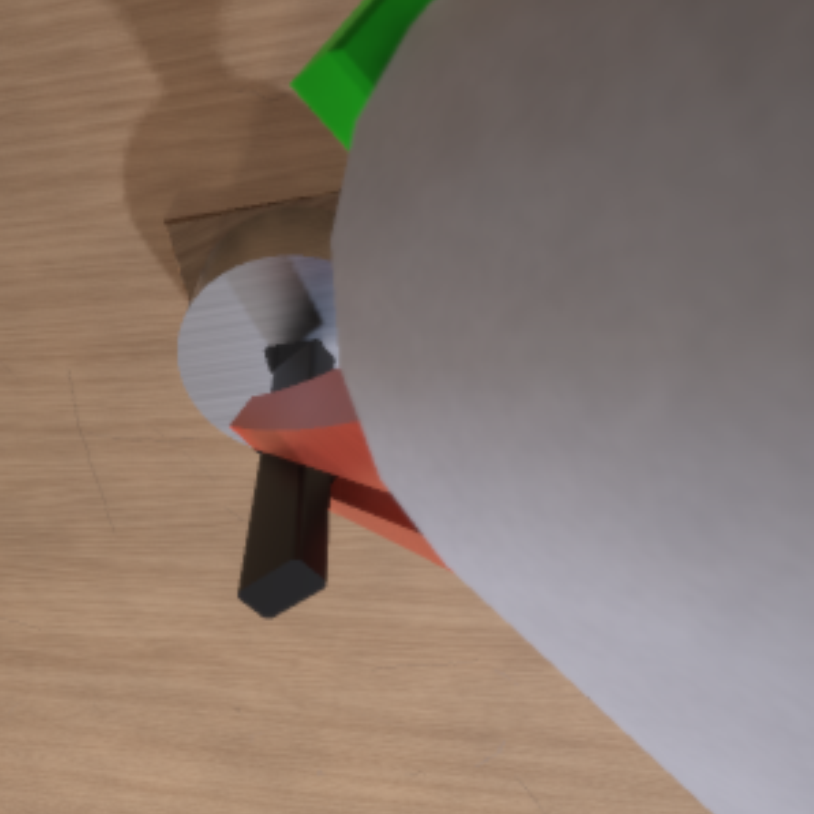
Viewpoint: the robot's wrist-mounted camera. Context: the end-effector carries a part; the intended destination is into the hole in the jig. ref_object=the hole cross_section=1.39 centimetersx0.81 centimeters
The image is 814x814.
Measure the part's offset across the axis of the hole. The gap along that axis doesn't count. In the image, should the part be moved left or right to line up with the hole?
Left

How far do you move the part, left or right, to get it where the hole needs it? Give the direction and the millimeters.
2 mm left

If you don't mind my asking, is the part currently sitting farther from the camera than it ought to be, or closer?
closer

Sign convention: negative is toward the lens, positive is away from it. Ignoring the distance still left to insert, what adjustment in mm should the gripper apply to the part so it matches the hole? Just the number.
2

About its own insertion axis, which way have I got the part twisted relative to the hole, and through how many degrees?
Counterclockwise, through 32 degrees.
